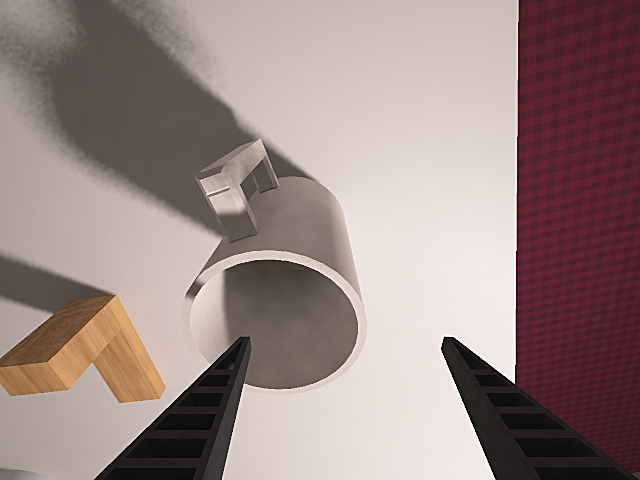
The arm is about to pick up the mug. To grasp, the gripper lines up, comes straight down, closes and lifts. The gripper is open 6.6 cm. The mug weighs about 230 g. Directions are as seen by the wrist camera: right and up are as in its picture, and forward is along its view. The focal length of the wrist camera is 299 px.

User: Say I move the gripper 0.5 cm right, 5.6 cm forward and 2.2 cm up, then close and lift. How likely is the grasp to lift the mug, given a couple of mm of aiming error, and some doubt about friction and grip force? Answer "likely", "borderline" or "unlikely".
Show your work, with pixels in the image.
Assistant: Open fingertips: [284, 265] and [408, 265]
Their height above the table: 5.7 cm
Way in: clear.
The fingers overlap it by 4.8 cm from their tips.
Width at the pads: 0.4 cm
Once gripped, the pads press on it about 10° from head-on.
Weight: about 230 g
Center of mass: [284, 249], 3.6 cm horizontally from the middle of where it's gripped
The pads can hold that.
Answer: likely
